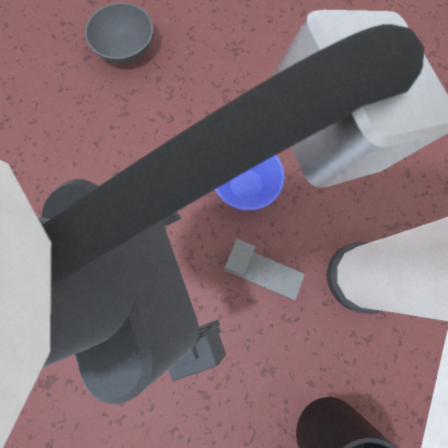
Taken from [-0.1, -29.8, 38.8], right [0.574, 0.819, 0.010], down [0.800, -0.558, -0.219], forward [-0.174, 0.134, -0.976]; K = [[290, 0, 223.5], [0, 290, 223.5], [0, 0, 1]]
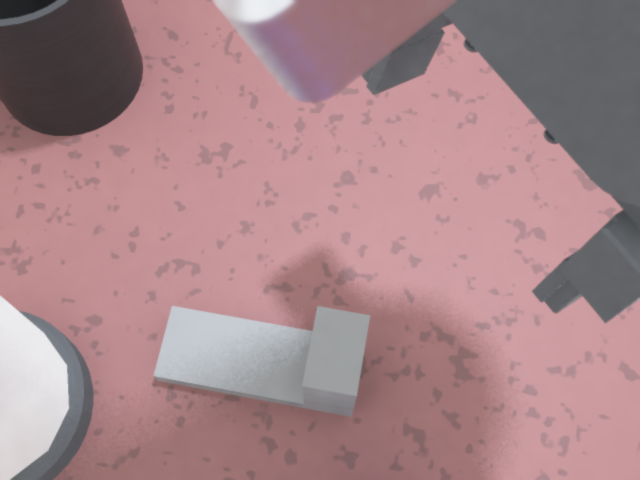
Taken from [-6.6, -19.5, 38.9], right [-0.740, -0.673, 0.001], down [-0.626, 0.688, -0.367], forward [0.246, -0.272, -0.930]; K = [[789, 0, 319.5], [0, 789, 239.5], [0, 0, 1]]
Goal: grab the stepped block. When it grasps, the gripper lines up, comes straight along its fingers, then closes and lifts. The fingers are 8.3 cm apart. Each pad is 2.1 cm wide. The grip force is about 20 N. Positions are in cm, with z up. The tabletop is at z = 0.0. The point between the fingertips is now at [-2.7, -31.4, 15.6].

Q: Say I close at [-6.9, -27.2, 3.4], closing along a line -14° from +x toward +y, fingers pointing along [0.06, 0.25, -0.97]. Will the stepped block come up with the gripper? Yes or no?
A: No
